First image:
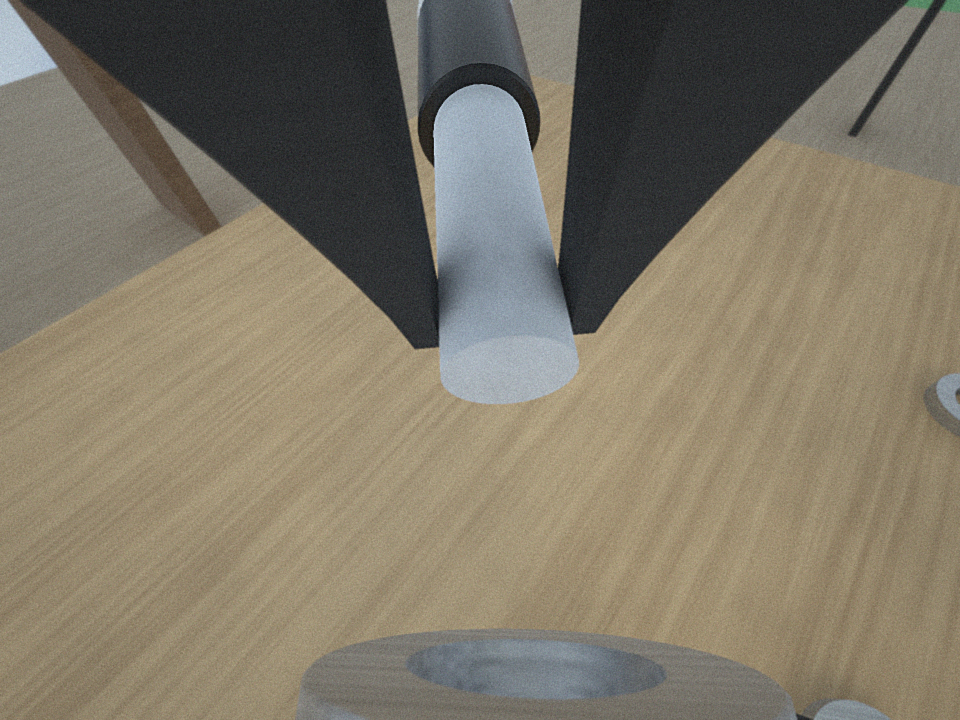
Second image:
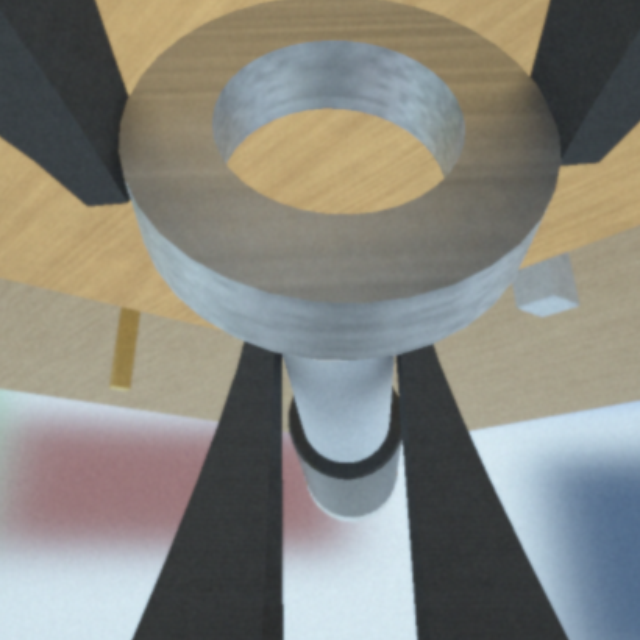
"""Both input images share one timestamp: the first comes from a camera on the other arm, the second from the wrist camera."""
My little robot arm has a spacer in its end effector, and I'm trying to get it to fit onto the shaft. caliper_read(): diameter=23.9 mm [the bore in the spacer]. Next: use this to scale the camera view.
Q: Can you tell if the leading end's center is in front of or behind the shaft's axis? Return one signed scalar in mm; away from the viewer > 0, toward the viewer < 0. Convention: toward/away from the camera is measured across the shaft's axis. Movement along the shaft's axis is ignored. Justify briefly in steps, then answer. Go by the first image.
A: The first image: leading end at (531, 661), shaft at (509, 374)
The second image: leading end at (333, 184), shaft at (333, 300)
Let g be the gap along the axis, d the offset away from the first image's camera, and s the offset to the right in the first image
s ≈ -1.3 mm
In the first image it looks 27.3 mm out along the axis: 0.88 g + 0.48 d + 0.01 s = 27.3
In the second image it looks 12.2 mm out along the axis: 0.44 g + 0.9 d + 0.01 s = 12.2
Solving: g = 32.2 mm, d = -2.2 mm
Final answer: -2.2

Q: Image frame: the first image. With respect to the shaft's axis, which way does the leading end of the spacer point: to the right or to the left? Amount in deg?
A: 6° right

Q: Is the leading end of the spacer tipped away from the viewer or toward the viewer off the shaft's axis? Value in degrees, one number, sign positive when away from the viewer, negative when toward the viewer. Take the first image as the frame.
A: -5
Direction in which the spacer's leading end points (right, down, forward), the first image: [0.01, -0.90, 0.43]
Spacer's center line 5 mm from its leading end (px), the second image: (335, 151)
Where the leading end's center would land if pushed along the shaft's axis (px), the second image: (343, 314)
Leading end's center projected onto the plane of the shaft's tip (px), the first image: (499, 367)
